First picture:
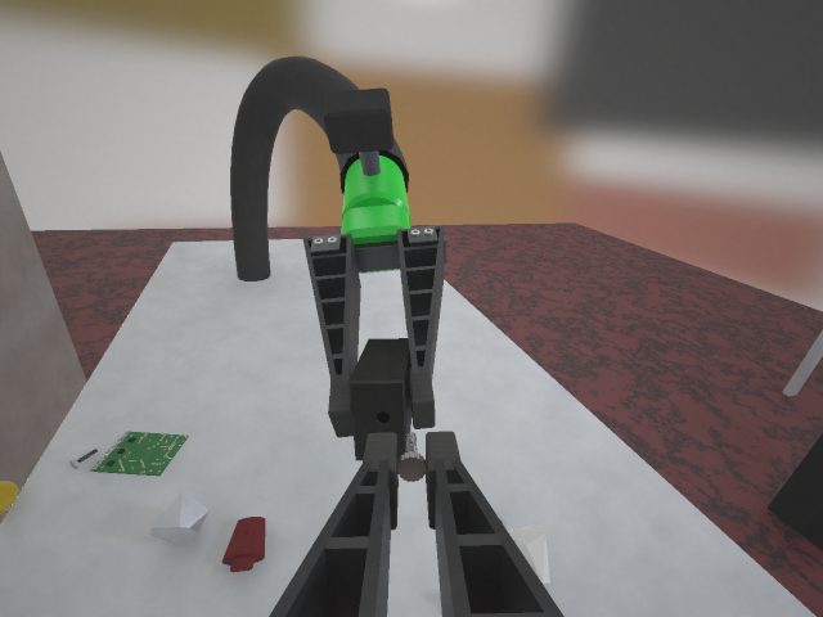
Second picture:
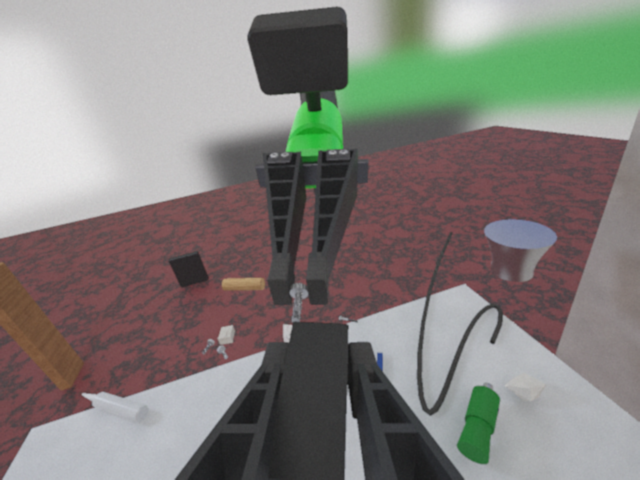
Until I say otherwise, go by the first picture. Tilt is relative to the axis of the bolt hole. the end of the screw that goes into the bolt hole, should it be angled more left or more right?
right

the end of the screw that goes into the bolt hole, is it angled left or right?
left

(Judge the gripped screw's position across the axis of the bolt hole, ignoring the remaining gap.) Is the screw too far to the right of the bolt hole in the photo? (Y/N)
Y

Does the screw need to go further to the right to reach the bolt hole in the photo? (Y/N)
N

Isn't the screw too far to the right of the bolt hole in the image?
Yes
